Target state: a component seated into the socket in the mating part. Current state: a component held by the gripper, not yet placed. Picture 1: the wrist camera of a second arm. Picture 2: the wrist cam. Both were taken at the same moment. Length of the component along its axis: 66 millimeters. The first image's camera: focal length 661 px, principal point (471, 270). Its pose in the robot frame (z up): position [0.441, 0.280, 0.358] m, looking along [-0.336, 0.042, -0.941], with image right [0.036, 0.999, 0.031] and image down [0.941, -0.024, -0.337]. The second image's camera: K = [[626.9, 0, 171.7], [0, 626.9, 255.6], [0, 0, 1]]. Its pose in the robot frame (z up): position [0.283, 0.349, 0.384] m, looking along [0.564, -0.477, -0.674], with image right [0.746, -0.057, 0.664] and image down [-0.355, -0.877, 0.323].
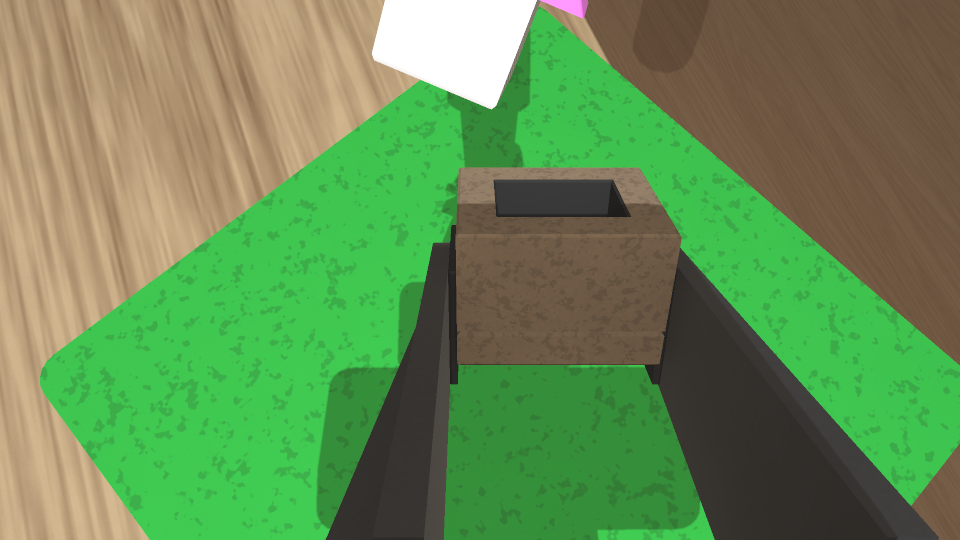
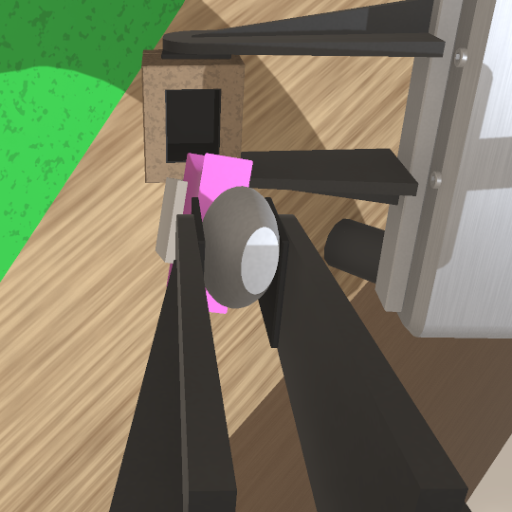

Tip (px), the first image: (443, 71)
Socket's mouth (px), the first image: (558, 197)
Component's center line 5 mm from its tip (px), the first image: (453, 39)
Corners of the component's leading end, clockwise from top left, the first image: (374, 60), (400, 36), (506, 81), (491, 109)
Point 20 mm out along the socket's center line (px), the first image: (567, 69)
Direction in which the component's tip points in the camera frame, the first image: [-0.32, 0.74, 0.59]
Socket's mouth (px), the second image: (192, 126)
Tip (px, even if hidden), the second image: (185, 217)
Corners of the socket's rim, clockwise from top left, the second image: (166, 91), (219, 90), (217, 160), (167, 161)
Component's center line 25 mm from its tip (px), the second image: (205, 229)
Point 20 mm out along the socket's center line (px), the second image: (197, 151)
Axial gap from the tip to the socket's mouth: 19.1 mm
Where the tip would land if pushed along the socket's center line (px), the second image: (182, 189)
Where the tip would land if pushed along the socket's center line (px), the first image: (446, 190)
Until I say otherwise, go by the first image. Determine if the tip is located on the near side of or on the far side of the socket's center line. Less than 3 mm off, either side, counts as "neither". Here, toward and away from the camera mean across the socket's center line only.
neither
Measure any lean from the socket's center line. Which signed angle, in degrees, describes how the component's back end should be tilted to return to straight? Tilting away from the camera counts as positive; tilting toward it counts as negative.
+7°
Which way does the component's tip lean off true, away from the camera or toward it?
Away
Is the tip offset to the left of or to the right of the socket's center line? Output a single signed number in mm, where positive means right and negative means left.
-18.1
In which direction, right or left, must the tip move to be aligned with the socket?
Right
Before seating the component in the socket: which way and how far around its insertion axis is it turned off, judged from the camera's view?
clockwise 11°
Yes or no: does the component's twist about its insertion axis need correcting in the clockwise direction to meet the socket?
No
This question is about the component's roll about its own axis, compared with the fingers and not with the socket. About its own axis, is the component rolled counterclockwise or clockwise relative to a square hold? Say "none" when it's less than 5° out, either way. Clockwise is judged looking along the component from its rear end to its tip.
Clockwise
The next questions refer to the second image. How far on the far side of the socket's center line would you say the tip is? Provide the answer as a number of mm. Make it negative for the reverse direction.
17.5
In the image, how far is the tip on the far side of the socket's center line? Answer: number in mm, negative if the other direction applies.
17.5
